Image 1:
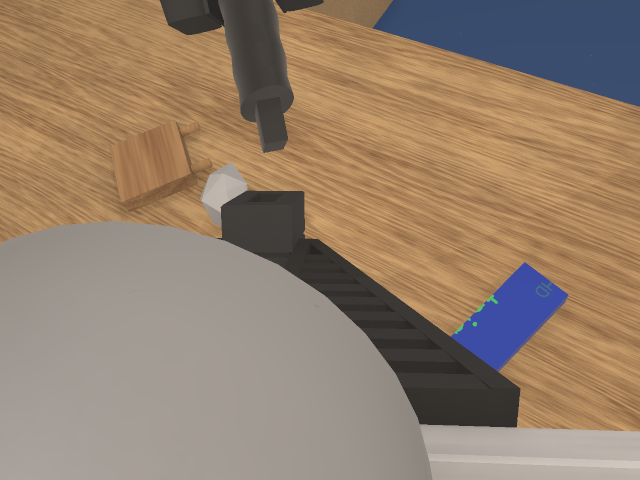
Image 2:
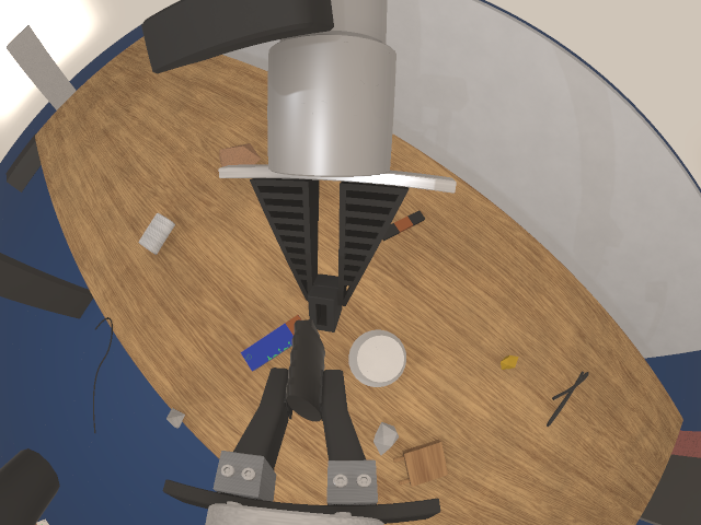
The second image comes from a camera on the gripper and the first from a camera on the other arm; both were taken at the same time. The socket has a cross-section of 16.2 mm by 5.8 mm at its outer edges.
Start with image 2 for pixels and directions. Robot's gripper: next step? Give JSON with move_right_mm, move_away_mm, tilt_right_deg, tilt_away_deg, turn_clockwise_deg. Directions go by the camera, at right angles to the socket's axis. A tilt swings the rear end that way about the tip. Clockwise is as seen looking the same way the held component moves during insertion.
{"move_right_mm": 2.5, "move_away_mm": -0.2, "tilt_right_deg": -14, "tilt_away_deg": -5, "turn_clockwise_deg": 13}
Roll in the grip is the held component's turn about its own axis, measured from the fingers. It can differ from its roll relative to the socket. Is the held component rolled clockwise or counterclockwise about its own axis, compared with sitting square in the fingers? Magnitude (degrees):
12.8 degrees counterclockwise
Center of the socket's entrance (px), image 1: (266, 197)
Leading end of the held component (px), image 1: (274, 146)
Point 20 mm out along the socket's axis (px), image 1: (263, 109)
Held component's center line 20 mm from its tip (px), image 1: (257, 60)
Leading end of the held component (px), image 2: (311, 327)
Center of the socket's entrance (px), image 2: (321, 315)
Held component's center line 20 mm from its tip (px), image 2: (309, 359)
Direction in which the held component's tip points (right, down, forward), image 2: [0.00, -0.66, 0.75]
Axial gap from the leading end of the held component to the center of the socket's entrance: 12 mm
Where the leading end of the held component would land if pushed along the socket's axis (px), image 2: (317, 314)
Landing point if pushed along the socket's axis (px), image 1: (276, 197)
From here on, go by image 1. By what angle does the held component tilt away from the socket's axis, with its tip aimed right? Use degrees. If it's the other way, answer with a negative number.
9.9
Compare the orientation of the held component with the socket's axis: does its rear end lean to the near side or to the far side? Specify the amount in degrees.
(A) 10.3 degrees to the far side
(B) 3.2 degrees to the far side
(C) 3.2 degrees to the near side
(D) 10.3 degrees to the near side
A
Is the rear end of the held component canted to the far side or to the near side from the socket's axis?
Far side
